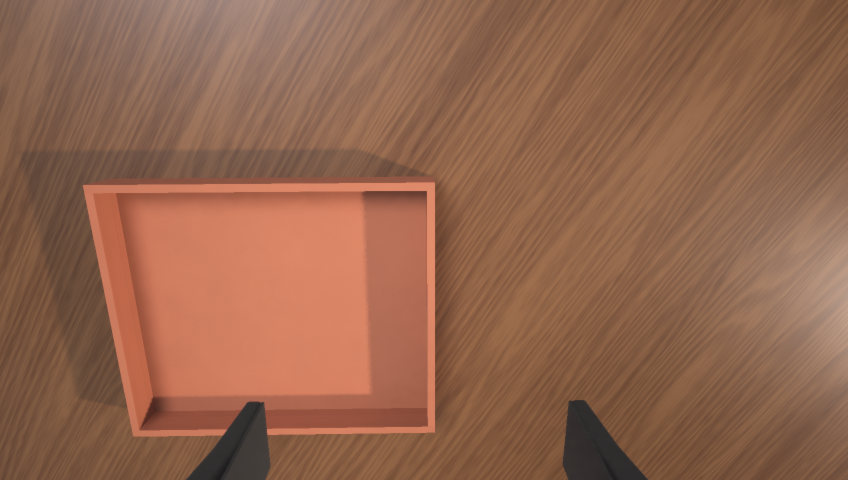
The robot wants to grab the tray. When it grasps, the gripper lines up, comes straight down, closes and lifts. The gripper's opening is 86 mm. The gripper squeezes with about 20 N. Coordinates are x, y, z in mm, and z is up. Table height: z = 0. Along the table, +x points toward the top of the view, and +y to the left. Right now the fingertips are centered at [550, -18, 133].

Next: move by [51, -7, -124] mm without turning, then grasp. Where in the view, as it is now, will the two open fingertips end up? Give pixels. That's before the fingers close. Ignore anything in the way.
[345, 186] and [514, 187]

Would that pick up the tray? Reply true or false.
false

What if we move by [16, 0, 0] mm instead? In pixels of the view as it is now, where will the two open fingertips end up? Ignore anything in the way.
[262, 387] and [569, 386]

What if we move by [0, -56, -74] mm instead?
[447, 321] and [642, 321]
